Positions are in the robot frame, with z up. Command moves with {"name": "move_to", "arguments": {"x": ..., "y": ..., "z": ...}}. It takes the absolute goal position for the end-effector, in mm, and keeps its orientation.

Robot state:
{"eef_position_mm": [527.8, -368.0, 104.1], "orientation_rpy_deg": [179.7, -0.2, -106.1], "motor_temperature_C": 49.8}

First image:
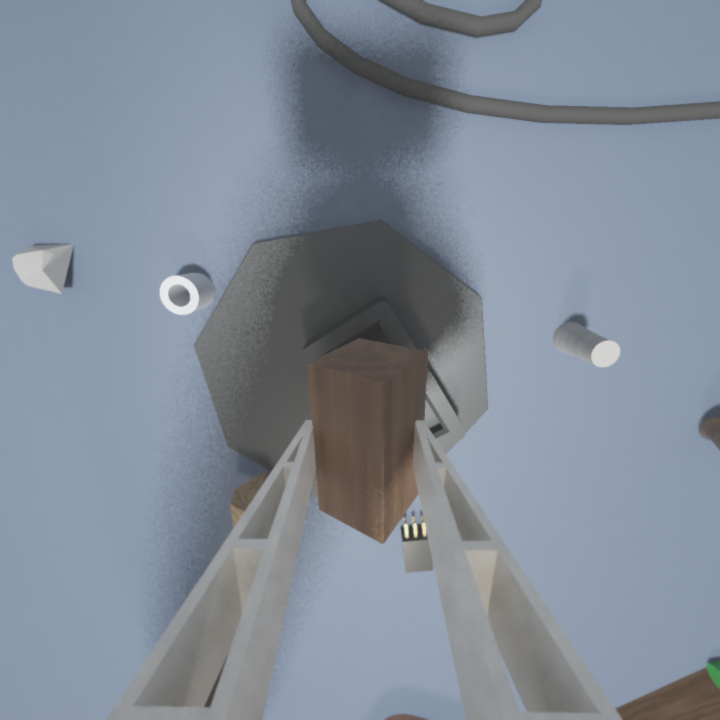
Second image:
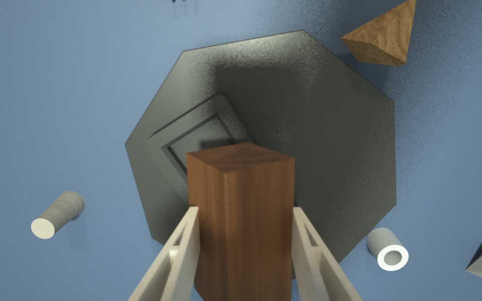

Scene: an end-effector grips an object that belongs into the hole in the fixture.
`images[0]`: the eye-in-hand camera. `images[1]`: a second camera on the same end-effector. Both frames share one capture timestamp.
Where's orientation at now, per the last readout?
[179.7, -0.2, -106.1]
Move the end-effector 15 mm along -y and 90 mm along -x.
{"name": "move_to", "arguments": {"x": 437.8, "y": -383.0, "z": 104.1}}
